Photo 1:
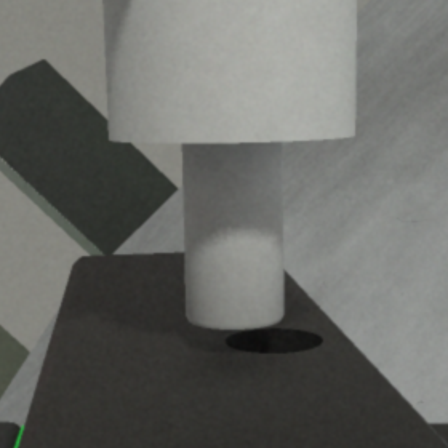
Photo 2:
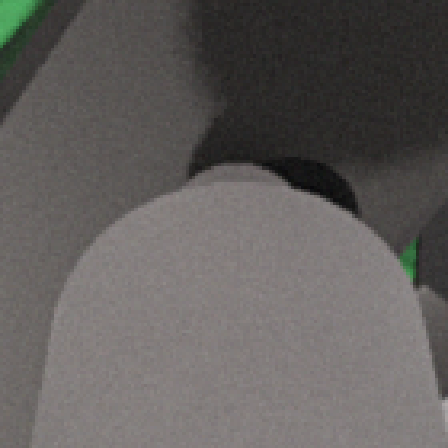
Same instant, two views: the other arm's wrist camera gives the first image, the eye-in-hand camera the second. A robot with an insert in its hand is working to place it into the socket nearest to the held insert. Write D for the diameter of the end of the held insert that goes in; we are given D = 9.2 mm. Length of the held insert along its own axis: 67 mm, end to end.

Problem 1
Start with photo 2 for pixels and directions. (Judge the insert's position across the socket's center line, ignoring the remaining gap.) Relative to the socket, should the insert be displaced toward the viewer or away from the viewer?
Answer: Away from the viewer

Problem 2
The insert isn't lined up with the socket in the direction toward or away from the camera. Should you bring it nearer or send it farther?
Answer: Farther
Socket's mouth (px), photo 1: [273, 340]
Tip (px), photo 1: [235, 318]
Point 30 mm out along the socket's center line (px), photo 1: [269, 21]
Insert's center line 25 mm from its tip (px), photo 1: [230, 47]
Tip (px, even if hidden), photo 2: [236, 222]
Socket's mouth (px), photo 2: [292, 218]
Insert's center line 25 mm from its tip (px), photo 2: [239, 425]
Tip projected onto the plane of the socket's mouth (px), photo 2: [236, 205]
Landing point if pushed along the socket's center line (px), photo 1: [235, 345]
